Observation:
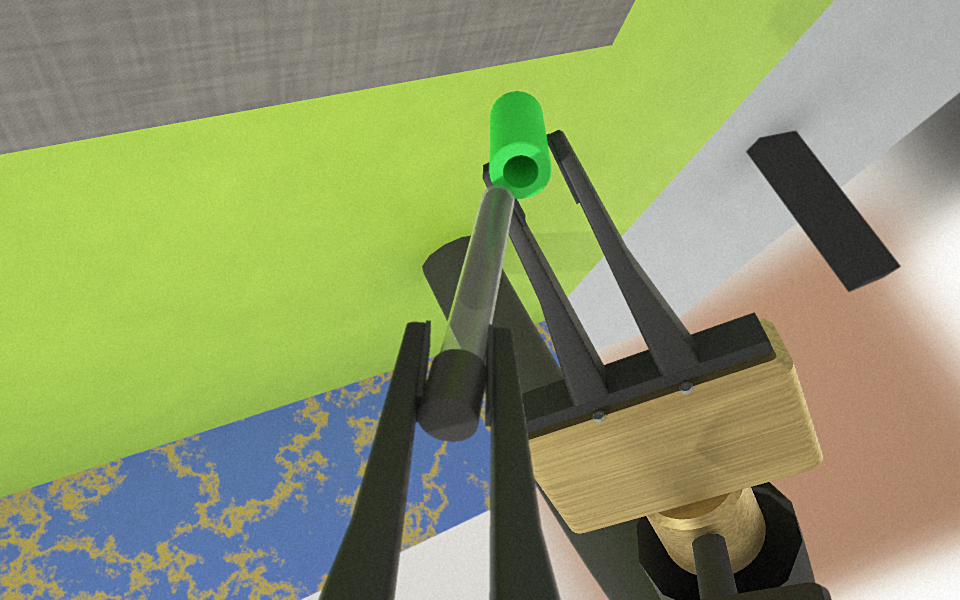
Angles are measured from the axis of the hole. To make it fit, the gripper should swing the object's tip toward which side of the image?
Left

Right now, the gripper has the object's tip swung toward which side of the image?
Right

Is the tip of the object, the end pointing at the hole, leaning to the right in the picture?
Yes

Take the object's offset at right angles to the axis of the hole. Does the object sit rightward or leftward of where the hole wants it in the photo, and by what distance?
Leftward, 6.7 mm

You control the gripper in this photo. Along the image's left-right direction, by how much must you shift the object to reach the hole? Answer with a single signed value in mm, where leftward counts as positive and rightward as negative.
-6.7 mm

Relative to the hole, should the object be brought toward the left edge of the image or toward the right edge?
It should be brought toward the right edge.

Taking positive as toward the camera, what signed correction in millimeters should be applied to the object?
+7.3 mm

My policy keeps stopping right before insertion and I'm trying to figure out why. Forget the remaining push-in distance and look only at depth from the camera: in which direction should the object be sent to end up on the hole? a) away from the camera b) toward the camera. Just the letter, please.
b

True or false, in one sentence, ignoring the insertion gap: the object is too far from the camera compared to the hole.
True, it is too far from the camera.
